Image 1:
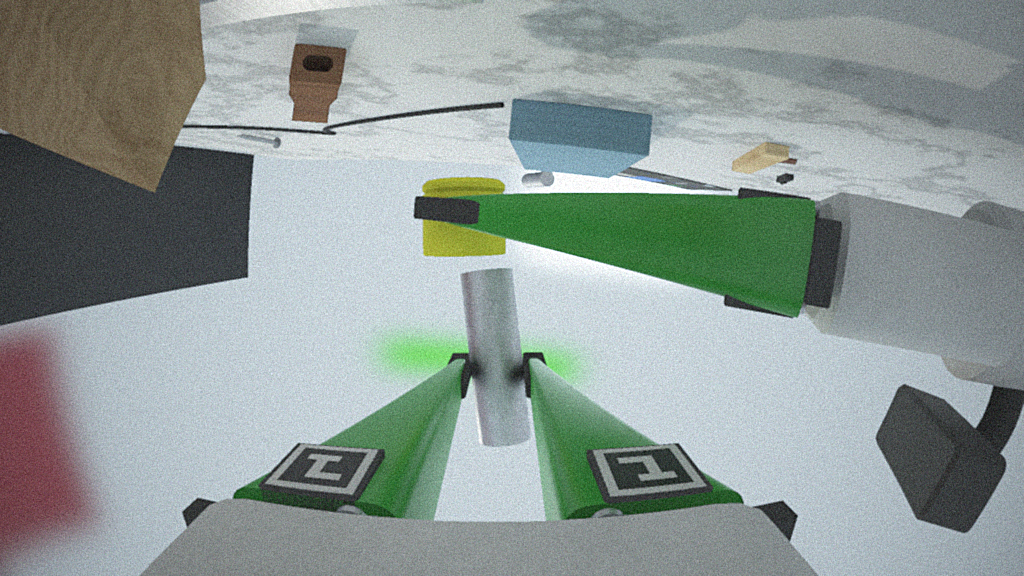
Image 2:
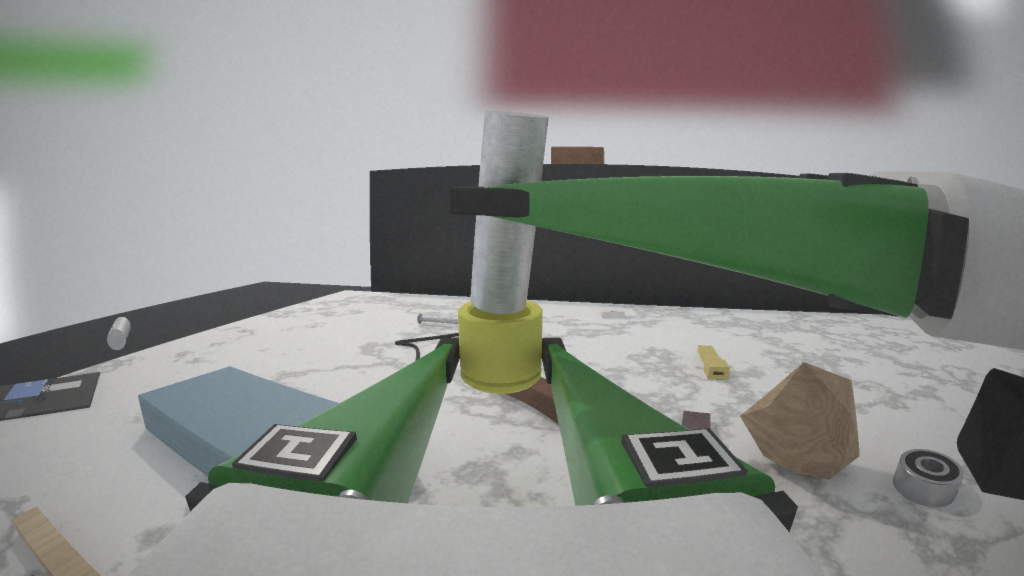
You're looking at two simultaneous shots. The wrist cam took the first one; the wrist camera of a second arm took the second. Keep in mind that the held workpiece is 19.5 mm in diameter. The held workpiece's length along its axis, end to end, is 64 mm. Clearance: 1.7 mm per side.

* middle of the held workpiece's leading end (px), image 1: (486, 271)
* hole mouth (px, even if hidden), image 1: (464, 254)
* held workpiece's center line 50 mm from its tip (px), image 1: (501, 404)
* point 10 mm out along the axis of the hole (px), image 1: (464, 280)
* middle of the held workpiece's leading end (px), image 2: (498, 300)
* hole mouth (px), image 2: (500, 309)
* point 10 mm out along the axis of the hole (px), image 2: (500, 283)
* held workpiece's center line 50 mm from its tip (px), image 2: (512, 156)
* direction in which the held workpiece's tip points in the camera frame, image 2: [-0.10, 0.90, 0.42]
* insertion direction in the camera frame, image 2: [0.00, 0.96, 0.27]
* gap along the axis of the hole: 6.2 mm
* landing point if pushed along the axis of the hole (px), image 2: (498, 317)
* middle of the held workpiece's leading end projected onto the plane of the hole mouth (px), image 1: (485, 254)
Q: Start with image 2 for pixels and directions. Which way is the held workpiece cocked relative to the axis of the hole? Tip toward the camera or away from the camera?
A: away
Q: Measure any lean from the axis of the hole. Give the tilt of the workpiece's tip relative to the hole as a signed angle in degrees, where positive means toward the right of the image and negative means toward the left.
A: -5.3°
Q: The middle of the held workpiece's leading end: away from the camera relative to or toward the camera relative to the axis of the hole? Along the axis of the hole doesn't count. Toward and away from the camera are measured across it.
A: toward
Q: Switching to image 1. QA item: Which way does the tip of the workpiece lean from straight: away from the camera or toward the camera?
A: The tip leans 9.9° away from the camera.
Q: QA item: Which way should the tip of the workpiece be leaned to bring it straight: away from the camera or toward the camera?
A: The tip should be leaned 9.9° toward the camera.
